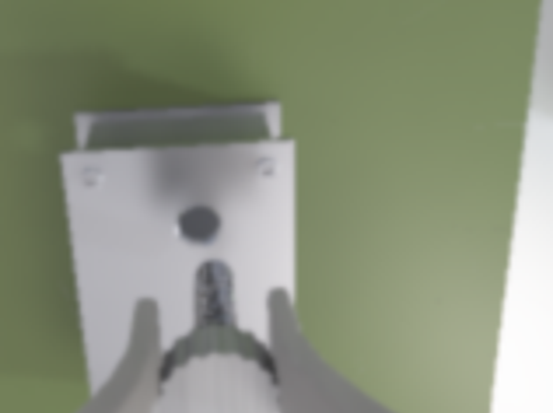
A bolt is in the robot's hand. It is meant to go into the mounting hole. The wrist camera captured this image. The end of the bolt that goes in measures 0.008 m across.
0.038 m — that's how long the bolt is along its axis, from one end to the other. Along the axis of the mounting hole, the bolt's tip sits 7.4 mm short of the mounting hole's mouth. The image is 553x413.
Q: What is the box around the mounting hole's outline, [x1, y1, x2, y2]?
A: [177, 207, 220, 244]
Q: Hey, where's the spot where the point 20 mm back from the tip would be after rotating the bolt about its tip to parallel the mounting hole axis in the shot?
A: (219, 337)
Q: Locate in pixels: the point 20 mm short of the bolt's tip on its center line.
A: (216, 333)
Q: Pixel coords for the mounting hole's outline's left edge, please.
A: (177, 227)
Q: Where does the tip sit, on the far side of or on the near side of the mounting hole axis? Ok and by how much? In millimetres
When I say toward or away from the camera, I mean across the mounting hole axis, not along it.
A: 7.1 mm to the far side
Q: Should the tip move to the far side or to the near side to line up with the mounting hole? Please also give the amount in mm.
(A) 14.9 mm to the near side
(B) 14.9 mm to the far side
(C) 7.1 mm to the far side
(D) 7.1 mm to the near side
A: D
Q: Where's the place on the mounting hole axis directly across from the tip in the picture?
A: (199, 244)
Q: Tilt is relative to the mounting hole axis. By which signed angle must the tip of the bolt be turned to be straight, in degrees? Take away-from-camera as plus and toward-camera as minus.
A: -2°
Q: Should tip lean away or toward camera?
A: toward
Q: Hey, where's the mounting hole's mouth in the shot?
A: (198, 226)
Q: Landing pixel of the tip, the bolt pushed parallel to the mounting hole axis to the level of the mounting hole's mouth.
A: (212, 255)
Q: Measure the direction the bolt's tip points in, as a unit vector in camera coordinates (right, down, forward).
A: [-0.03, -0.33, 0.94]
